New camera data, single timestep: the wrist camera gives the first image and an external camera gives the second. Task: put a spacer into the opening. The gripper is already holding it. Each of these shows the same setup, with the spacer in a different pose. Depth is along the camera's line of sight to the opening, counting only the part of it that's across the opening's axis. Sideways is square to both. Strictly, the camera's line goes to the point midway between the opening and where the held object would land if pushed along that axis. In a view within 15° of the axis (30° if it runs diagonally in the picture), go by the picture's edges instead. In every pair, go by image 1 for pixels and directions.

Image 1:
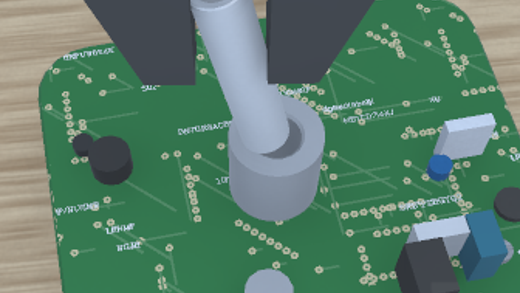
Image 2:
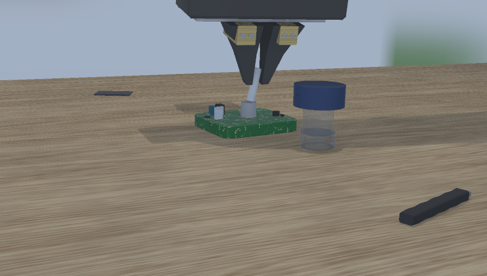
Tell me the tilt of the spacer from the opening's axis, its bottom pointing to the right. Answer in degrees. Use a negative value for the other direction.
12

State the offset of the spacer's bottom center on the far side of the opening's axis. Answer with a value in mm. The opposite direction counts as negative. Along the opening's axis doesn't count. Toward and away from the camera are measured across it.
0

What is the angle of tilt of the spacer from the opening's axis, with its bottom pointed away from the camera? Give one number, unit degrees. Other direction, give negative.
1
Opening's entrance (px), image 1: (276, 134)
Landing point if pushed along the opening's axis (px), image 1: (264, 135)

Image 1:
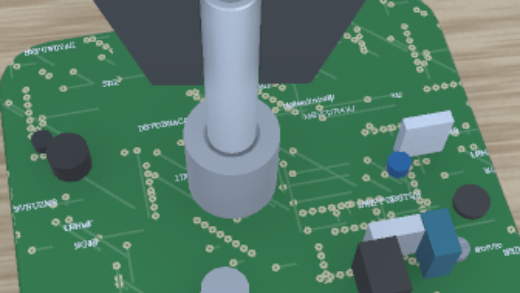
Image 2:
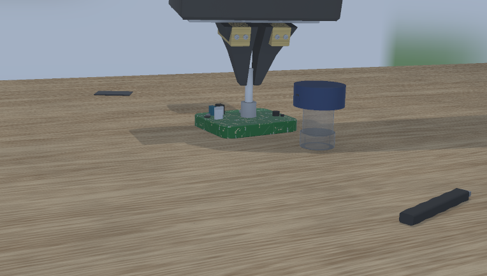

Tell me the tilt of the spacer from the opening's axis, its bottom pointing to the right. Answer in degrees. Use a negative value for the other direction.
0

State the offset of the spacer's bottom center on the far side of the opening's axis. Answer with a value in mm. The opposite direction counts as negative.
0

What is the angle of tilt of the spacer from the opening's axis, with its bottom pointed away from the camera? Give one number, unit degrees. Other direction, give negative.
0
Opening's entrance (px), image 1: (231, 132)
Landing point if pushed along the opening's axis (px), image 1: (231, 132)

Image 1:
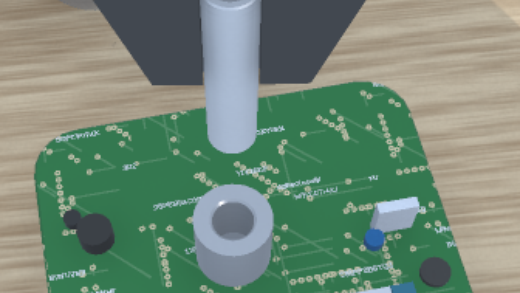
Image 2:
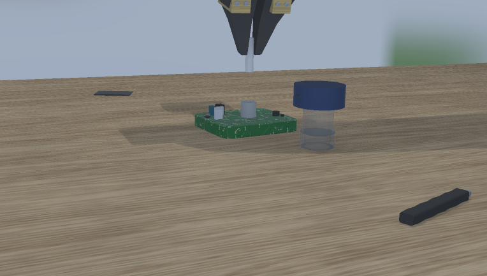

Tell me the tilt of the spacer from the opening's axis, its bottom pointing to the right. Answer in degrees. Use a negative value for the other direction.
0

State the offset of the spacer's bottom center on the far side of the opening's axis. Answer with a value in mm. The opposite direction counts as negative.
0

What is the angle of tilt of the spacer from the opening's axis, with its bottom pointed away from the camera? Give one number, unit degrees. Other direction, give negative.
0
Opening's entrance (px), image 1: (233, 219)
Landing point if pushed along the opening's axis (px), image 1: (233, 219)

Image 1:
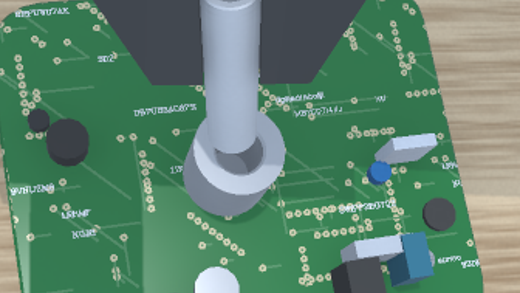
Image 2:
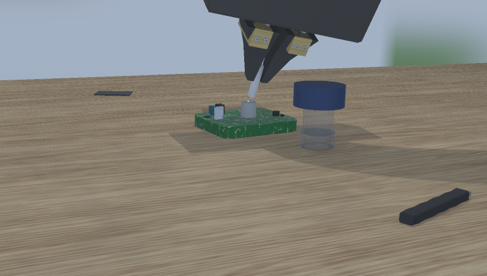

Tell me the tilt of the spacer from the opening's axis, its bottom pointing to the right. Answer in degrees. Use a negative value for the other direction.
15

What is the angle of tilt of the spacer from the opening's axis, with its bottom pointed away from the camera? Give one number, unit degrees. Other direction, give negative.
-7
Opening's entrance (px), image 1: (239, 149)
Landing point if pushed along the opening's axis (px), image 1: (225, 144)
